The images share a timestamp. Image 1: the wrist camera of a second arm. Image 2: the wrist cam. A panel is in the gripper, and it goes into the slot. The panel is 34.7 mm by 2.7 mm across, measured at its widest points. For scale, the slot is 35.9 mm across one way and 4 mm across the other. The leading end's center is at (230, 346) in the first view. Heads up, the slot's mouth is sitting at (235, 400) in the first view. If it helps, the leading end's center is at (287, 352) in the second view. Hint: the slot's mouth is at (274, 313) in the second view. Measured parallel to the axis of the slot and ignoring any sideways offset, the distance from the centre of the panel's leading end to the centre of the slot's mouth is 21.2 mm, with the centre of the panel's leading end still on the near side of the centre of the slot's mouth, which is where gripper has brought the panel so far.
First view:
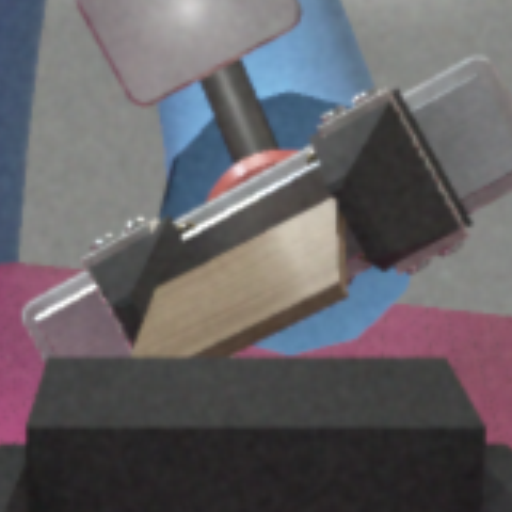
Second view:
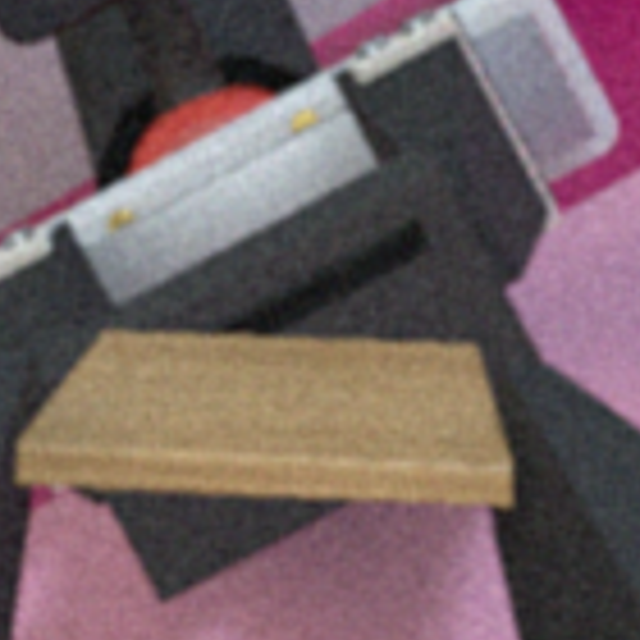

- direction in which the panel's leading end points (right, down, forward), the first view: [-0.09, 0.27, -0.96]
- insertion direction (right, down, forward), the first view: [0.00, 0.23, -0.97]
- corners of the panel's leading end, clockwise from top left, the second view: (104, 331), (475, 344), (474, 374), (103, 360)
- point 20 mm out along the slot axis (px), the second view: (285, 348)
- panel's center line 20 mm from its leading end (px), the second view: (277, 398)
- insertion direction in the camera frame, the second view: [0.00, -0.02, 1.00]
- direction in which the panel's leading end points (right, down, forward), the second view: [0.10, -0.03, 0.99]
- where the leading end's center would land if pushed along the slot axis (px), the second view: (275, 315)
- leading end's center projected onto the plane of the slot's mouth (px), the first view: (235, 401)
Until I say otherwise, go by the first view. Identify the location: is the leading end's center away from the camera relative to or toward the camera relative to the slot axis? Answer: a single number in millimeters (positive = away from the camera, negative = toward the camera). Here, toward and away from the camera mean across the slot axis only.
+0.2
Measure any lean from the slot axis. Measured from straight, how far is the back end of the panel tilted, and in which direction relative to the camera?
2°, toward the camera
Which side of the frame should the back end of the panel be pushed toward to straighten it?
Left
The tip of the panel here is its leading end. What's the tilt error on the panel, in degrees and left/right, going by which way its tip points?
6° left
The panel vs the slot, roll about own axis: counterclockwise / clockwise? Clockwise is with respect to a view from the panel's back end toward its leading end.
clockwise
